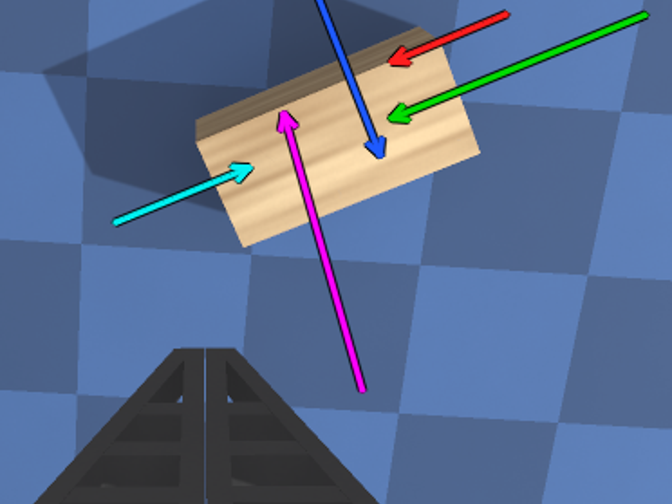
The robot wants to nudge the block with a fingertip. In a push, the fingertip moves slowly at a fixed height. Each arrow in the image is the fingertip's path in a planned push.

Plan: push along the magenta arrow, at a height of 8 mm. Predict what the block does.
It slides, and turns clockwise by about 35° (seen from above).
